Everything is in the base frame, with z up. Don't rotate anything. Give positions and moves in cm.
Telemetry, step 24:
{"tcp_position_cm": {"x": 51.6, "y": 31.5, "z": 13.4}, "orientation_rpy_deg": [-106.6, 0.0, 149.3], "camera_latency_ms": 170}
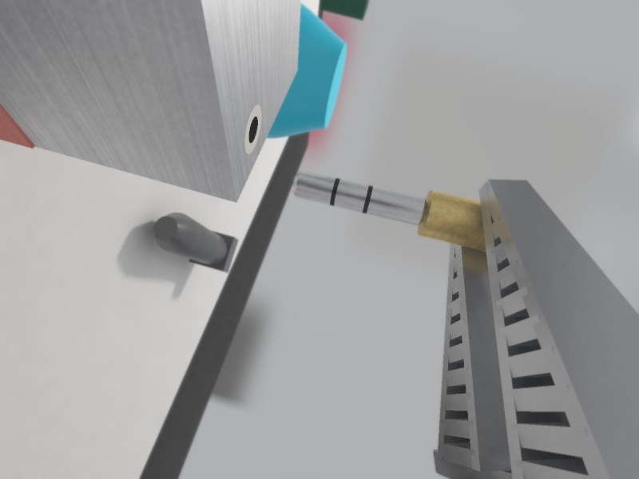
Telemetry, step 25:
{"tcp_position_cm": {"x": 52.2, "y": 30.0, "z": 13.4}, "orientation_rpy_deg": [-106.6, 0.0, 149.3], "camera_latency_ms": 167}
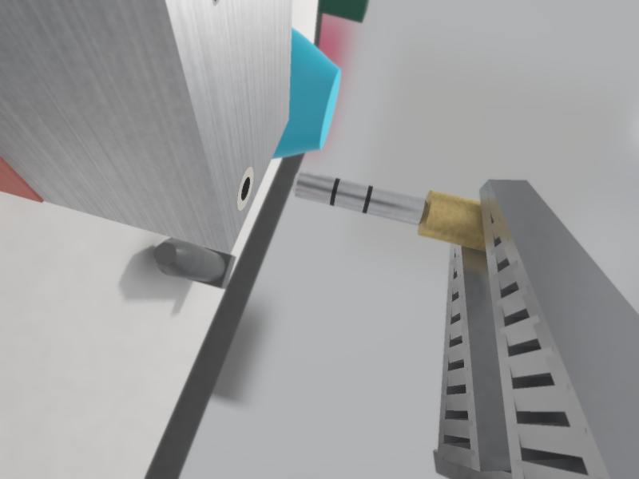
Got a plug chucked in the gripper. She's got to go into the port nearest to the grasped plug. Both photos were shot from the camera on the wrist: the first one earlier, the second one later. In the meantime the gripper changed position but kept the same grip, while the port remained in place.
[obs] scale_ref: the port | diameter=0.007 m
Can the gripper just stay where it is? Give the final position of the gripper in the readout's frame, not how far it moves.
{"x": 52.2, "y": 30.0, "z": 13.4}

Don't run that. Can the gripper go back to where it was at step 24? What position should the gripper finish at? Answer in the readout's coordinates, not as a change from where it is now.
{"x": 51.6, "y": 31.5, "z": 13.4}

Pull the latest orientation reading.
[-106.6, 0.0, 149.3]
